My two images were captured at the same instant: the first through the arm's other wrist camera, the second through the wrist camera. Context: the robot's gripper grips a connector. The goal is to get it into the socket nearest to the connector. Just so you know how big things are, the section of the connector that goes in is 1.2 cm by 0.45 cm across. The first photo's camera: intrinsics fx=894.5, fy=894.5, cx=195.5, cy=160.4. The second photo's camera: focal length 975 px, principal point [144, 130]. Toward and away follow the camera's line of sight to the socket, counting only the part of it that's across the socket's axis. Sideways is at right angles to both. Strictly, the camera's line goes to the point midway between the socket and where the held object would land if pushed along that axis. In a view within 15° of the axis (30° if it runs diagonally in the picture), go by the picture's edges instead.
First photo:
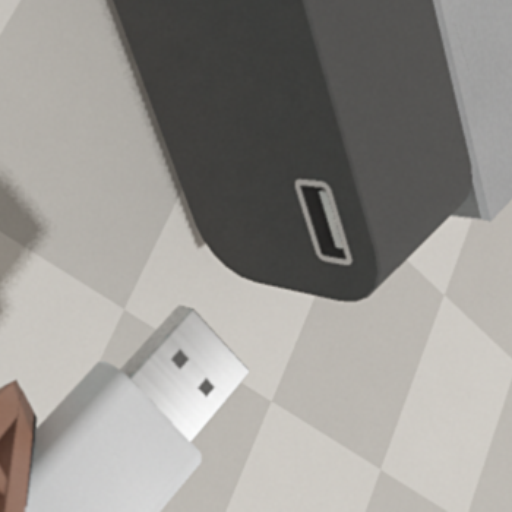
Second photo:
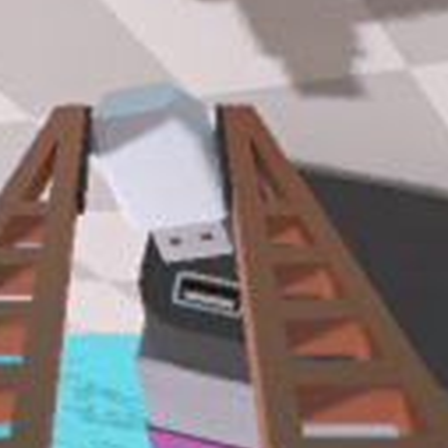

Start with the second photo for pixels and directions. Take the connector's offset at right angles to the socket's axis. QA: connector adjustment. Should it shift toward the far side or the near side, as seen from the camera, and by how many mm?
Far side, 1.2 mm

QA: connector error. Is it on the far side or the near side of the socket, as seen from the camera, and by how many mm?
Near side, 1.2 mm

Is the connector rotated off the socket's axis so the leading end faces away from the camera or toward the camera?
Toward

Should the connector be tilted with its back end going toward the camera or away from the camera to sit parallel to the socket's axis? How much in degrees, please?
13 degrees toward

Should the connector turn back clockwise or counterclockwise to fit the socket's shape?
clockwise

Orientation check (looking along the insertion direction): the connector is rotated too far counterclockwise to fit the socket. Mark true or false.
True

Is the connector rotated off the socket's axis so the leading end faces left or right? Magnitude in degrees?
13 degrees right

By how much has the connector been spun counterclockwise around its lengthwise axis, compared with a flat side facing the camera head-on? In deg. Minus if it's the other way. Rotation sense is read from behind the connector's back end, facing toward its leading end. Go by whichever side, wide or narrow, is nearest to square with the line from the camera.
-19
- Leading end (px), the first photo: [214, 337]
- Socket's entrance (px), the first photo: [323, 222]
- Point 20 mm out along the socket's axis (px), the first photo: [236, 297]
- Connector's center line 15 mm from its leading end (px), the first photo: [136, 426]
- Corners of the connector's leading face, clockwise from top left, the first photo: [178, 303], [193, 307], [251, 371], [235, 365]
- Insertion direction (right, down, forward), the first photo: [0.67, -0.47, 0.57]
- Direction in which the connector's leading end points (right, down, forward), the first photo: [0.66, -0.68, 0.33]
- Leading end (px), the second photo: [199, 247]
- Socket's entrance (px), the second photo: [210, 294]
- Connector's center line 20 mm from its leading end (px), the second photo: [168, 175]
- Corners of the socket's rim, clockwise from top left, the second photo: [182, 275], [244, 289], [239, 312], [176, 298]
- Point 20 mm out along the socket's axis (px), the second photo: [209, 255]
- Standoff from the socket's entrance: 26.6 mm
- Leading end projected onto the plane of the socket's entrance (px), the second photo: [201, 300]
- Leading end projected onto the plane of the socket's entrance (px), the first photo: [334, 231]
